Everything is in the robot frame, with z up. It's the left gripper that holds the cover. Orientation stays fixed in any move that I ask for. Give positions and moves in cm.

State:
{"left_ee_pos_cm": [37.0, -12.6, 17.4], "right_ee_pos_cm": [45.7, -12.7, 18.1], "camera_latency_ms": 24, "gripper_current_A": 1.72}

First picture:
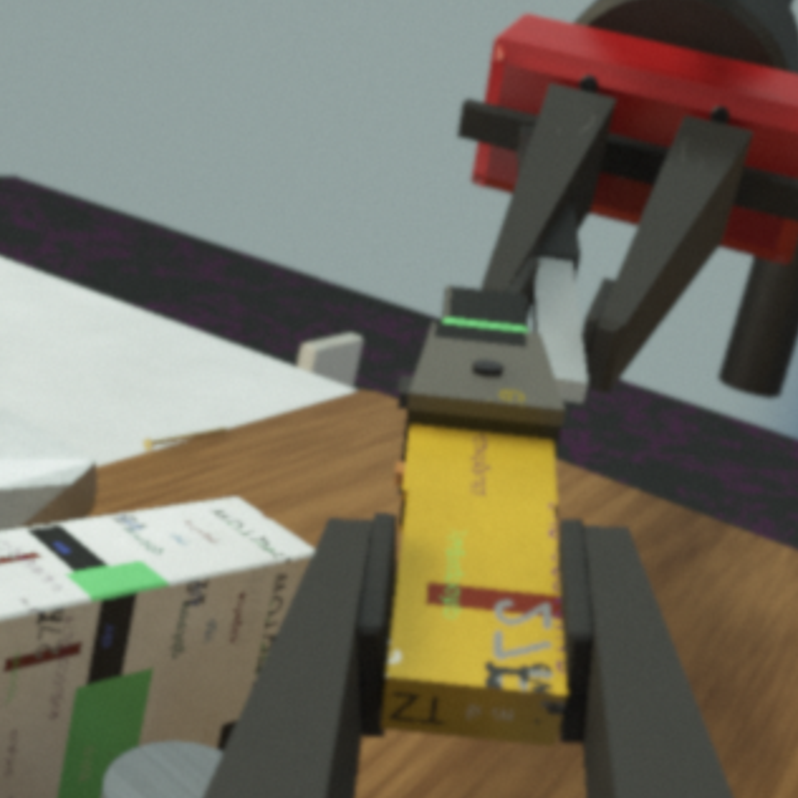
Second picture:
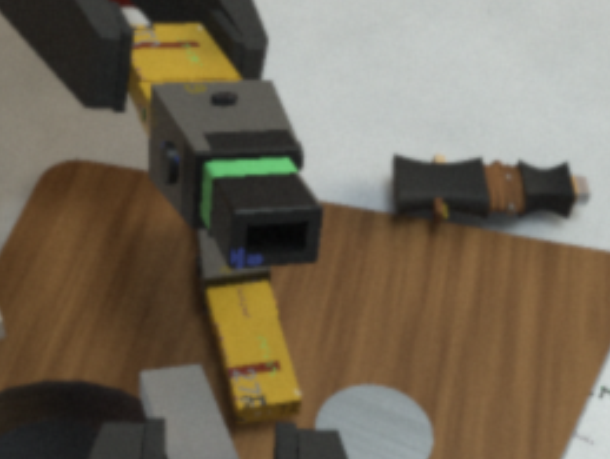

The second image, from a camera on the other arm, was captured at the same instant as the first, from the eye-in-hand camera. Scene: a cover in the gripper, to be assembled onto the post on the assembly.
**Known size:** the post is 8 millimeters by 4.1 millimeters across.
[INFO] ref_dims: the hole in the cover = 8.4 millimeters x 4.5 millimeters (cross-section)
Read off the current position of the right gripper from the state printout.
[45.7, -12.7, 18.1]
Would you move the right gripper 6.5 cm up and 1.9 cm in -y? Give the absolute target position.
[45.7, -14.6, 24.6]
